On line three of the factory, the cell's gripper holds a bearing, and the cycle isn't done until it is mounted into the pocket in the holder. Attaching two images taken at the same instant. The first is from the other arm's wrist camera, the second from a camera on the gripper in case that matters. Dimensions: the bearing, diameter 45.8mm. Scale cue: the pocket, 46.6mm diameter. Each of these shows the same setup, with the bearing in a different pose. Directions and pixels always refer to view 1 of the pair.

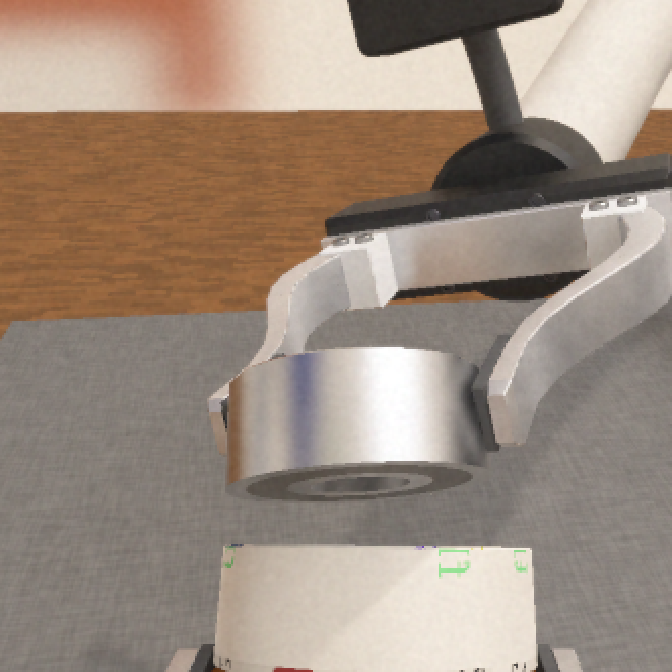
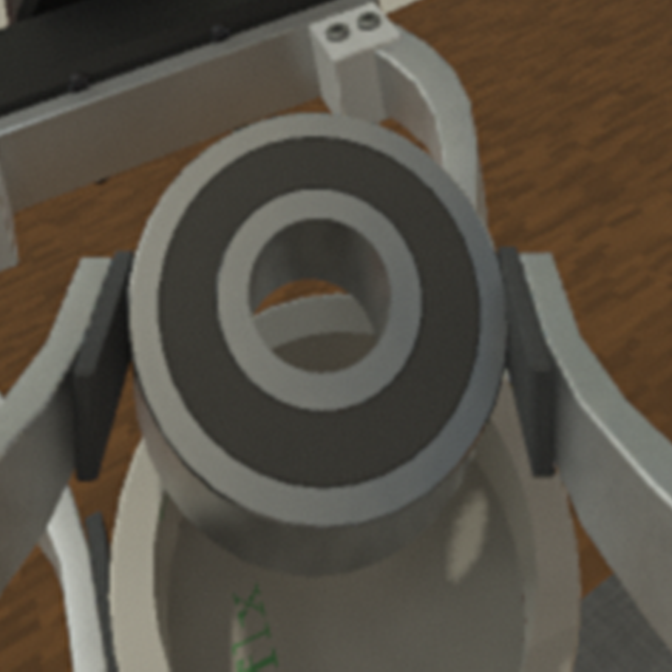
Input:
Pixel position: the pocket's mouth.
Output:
[378, 546]

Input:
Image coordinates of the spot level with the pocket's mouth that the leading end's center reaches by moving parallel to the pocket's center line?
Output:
[358, 545]

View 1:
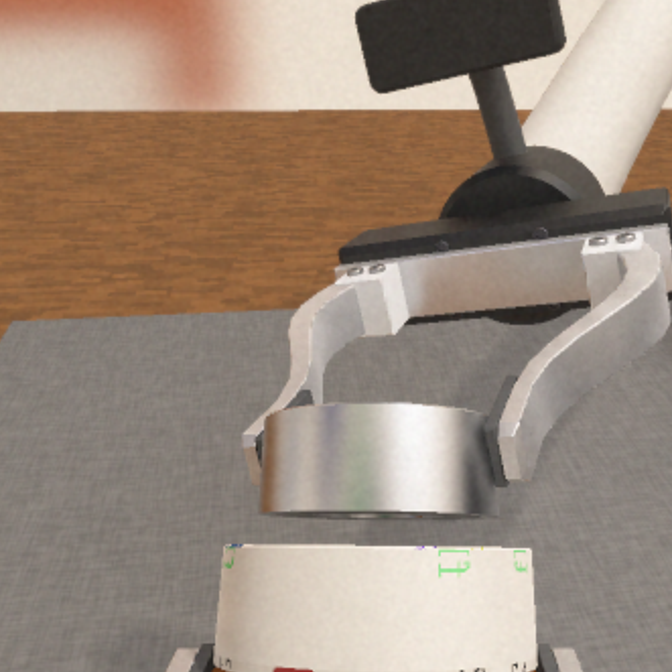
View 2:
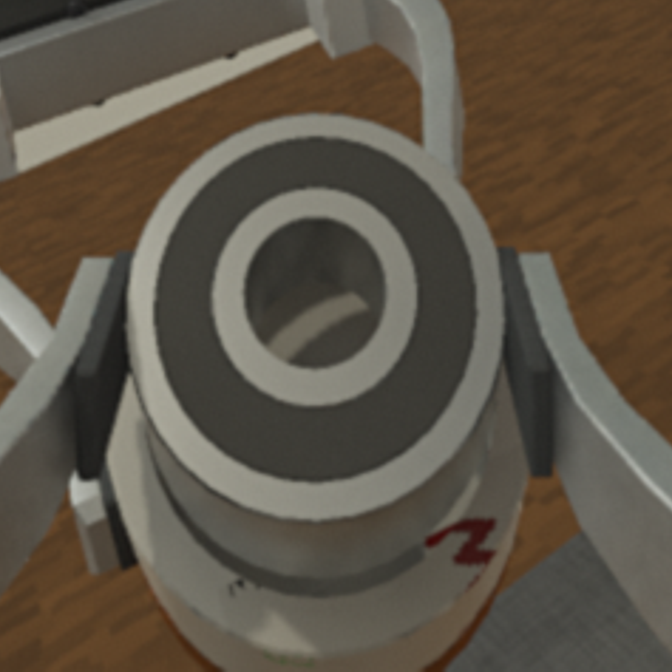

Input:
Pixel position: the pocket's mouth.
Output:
[378, 546]

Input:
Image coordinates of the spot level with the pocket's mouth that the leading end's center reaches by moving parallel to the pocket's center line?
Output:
[378, 546]
